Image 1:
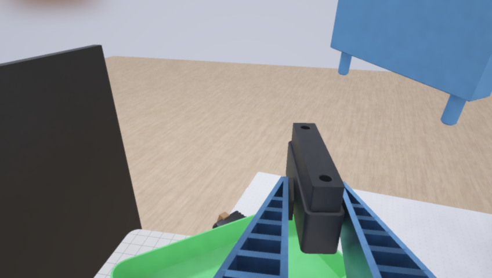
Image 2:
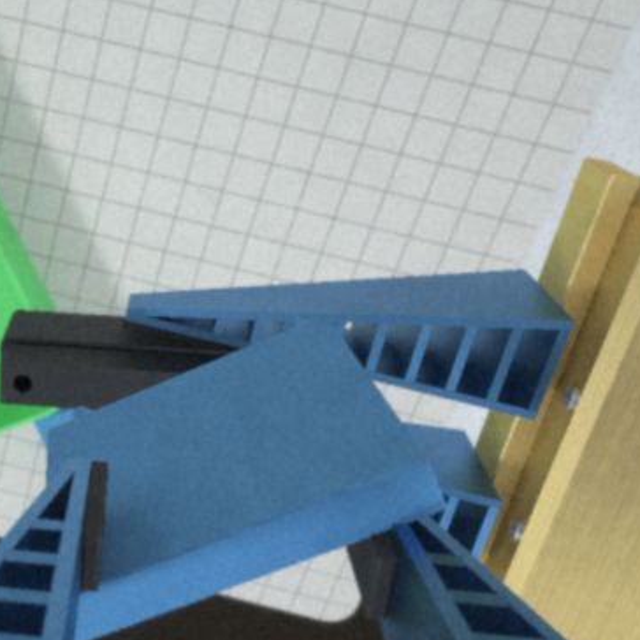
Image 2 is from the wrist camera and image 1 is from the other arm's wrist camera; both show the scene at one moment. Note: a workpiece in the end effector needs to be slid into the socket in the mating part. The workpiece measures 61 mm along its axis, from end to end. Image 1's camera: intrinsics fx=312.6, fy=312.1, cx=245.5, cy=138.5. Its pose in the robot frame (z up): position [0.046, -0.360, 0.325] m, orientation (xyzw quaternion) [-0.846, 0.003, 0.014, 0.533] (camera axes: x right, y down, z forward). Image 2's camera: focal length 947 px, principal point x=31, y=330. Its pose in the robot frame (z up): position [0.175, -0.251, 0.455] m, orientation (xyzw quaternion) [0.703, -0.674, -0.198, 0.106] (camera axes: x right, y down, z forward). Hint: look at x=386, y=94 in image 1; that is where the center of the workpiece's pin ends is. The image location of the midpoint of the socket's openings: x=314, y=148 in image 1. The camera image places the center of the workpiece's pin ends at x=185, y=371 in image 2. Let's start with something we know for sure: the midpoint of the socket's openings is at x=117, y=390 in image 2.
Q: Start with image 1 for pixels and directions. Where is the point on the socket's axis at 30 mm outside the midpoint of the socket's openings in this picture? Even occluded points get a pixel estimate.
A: x=323, y=77

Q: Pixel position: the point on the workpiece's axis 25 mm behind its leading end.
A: x=409, y=15

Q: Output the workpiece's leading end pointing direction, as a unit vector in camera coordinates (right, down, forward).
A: [-0.03, 0.85, 0.52]

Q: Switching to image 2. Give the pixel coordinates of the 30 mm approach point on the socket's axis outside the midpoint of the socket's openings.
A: x=110, y=457

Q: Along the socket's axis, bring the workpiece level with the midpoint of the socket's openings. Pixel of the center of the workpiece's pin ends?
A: x=182, y=317

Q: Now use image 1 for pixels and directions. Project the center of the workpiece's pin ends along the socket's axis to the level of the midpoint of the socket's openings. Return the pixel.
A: x=370, y=166

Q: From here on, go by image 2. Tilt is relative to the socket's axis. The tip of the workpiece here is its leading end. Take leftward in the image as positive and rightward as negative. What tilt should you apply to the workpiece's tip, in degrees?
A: -5°

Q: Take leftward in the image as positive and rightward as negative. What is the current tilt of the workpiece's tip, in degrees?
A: 5°

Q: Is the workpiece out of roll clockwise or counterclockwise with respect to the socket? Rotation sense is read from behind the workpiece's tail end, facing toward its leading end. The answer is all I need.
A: counterclockwise

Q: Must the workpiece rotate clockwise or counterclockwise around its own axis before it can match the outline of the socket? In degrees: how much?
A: clockwise, 27 degrees

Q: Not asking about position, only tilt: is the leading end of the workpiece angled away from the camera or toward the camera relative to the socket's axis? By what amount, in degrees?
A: away, 1 degree

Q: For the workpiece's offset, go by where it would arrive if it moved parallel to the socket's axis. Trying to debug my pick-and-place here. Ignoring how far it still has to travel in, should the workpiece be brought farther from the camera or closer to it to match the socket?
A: Farther

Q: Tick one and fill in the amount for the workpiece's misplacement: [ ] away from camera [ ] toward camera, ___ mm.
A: Toward camera, 18 mm

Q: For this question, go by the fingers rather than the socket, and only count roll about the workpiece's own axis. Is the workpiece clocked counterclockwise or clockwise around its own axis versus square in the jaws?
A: counterclockwise

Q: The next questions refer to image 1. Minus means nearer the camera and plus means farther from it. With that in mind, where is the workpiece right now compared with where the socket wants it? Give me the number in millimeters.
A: -6 mm

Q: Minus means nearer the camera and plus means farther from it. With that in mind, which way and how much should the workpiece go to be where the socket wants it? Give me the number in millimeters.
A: +6 mm
